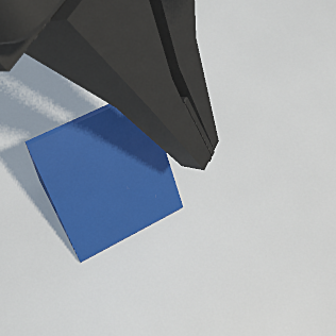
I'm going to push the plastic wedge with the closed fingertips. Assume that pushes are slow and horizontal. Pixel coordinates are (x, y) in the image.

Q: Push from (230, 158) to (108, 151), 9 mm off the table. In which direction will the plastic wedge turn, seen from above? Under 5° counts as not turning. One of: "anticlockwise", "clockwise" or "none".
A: anticlockwise
